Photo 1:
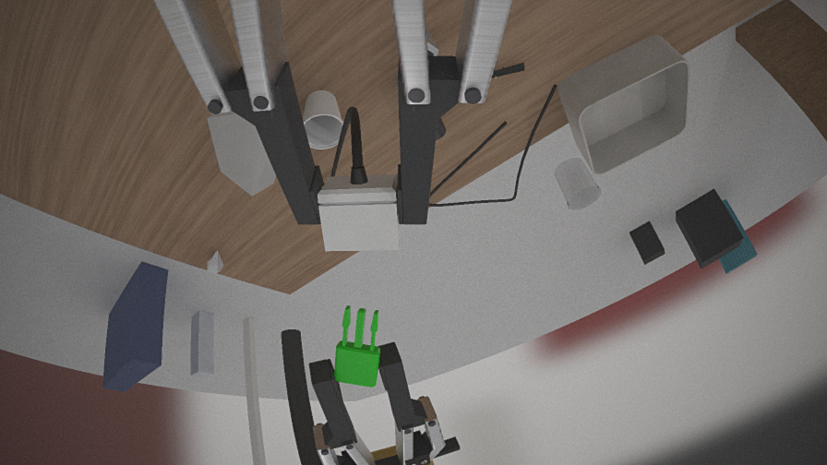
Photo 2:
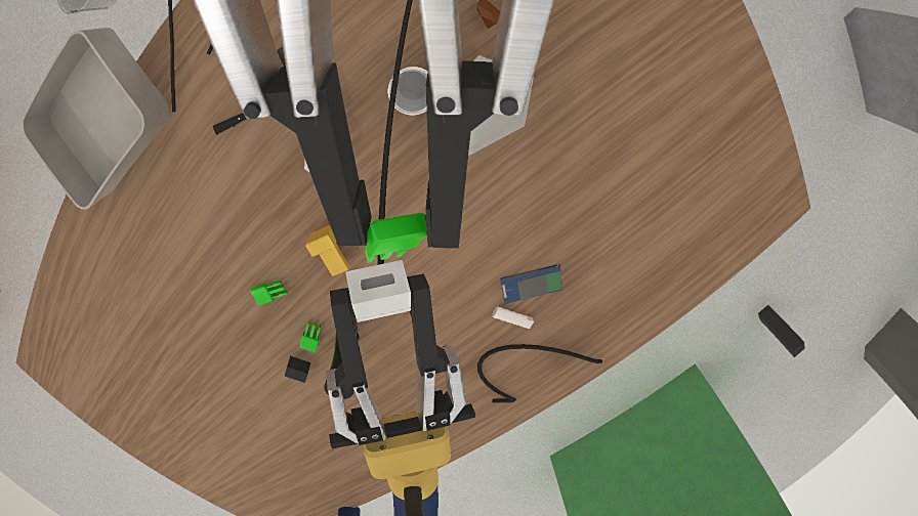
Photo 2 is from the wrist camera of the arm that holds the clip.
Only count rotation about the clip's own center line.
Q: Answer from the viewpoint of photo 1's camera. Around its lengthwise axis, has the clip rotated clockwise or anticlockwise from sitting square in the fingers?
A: Clockwise
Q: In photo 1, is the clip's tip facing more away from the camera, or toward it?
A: Toward
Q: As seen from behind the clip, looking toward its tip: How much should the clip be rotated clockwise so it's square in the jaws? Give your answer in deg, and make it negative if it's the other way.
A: 17
